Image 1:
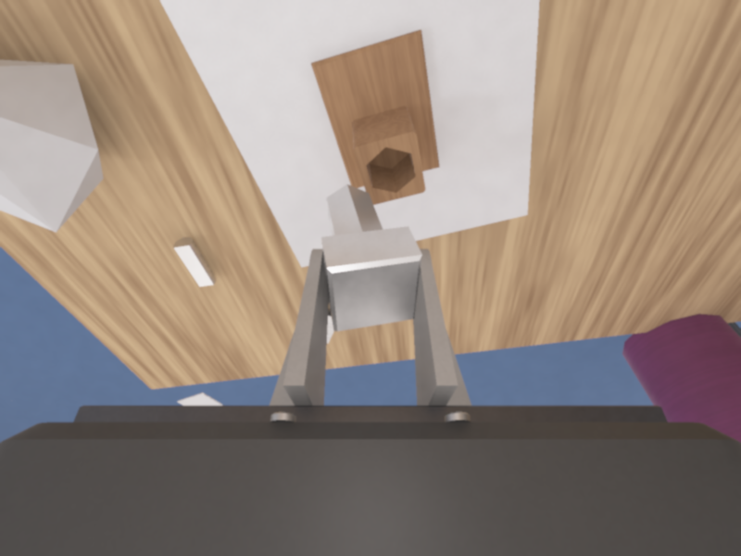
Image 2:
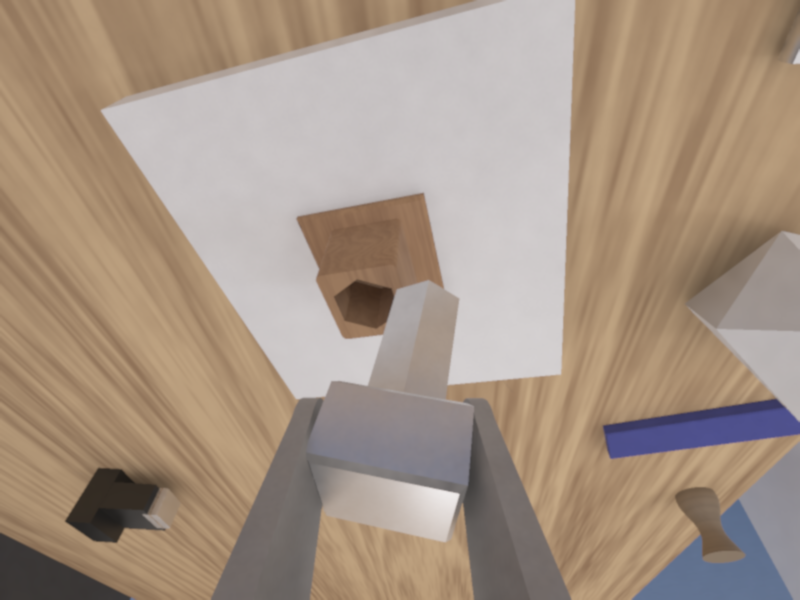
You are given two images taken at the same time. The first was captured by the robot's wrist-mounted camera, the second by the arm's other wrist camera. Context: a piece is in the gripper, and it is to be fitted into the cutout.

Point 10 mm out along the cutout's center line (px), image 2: (362, 331)
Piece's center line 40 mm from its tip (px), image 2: (392, 464)

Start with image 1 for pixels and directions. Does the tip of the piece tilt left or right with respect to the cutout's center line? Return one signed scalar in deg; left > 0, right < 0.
8

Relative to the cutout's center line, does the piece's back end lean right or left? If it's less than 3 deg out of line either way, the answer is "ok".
Right
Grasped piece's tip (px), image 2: (426, 306)
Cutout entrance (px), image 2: (367, 305)
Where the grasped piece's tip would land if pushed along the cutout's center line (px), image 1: (347, 193)
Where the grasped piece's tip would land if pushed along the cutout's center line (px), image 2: (427, 284)
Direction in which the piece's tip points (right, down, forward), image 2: [0.20, -0.68, 0.71]

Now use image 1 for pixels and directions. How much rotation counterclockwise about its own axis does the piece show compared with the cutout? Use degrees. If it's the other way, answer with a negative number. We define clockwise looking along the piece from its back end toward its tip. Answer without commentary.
-14

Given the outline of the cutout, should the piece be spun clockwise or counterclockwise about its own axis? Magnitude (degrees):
Counterclockwise, 14 deg
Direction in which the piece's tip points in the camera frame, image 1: [-0.20, -0.66, 0.72]
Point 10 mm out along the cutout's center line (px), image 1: (394, 185)
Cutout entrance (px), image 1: (391, 171)

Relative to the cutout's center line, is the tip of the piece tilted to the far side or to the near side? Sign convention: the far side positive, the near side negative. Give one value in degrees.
1

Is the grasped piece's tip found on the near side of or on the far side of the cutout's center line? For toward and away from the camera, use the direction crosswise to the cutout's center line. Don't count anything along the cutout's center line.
Far side
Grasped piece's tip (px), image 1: (348, 205)

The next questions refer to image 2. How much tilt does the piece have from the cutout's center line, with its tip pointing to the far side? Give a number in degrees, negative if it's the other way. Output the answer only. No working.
-3

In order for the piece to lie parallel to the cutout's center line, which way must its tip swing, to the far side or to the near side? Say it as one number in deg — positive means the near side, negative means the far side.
-3
